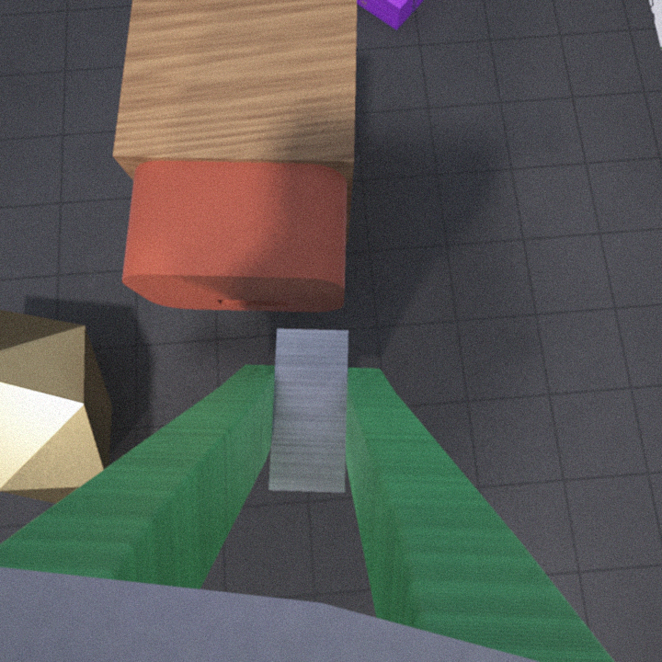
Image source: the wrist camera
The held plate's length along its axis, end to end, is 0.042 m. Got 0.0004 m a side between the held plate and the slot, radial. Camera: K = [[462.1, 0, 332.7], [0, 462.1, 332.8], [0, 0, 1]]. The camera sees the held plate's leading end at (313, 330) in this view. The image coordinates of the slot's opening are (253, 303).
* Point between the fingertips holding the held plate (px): (311, 399)
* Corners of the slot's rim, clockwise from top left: (216, 299), (285, 301), (288, 306), (221, 304)
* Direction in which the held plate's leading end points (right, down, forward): [0.03, -0.98, 0.19]
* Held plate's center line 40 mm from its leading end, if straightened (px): (308, 481)
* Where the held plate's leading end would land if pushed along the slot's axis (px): (314, 298)
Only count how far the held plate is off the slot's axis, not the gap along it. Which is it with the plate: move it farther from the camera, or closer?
Move it farther from the camera, 9.7 mm.
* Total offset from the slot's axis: 0.0200 m
